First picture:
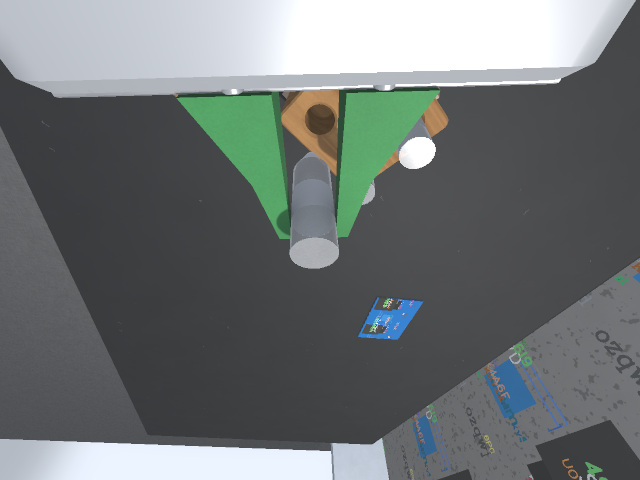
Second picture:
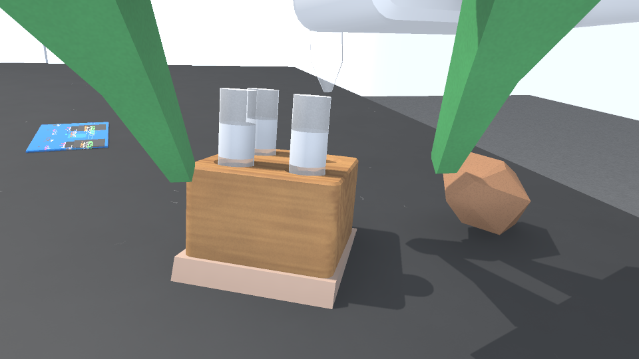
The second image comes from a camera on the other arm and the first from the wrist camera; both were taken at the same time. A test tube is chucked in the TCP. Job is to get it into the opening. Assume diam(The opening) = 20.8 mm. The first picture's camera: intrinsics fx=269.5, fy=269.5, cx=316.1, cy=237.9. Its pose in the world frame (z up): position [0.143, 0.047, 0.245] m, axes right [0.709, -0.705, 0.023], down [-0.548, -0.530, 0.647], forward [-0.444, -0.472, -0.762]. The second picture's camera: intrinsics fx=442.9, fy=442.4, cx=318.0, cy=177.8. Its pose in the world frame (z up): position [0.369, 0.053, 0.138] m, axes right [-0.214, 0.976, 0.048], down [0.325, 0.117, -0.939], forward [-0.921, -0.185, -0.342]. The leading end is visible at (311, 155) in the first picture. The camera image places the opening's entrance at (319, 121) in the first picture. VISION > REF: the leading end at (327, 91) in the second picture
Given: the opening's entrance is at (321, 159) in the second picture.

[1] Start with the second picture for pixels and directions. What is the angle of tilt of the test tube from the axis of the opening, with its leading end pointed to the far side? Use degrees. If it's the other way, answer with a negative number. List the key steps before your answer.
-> If it were straight, the test tube would be seen about 89° from end-on
It's seen about 87° from end-on
Its tail end leans 89 - 87 = 2° to the near side, so its leading end points to the far side
Answer: 2
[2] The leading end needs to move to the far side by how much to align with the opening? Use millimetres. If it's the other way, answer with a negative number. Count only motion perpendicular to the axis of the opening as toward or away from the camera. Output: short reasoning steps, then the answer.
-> The second picture: leading end at (327, 91), opening at (321, 159)
The first picture: leading end at (311, 155), opening at (319, 121)
Let g be the gap along the axis, d the offset away from the second picture's camera, and s the offset to the right in the second picture
s ≈ 0.3 mm
In the second picture it looks 42.0 mm out along the axis: 0.98 g + 0.17 d = 42.0
In the first picture it looks 18.9 mm out along the axis: 0.38 g + 0.83 d - 0.41 s = 18.9
Solving: g = 42.2 mm, d = 3.6 mm
Answer: -3.6
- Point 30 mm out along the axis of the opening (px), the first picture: (316, 141)
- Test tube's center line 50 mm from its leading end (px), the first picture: (313, 214)
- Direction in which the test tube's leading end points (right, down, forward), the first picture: [-0.03, -0.74, 0.67]
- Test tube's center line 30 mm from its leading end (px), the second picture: (326, 41)
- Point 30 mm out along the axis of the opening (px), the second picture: (325, 111)
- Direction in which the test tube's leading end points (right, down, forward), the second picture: [0.03, 0.97, 0.24]
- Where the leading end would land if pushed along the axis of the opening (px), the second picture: (322, 158)
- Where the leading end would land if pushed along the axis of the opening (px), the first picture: (316, 125)
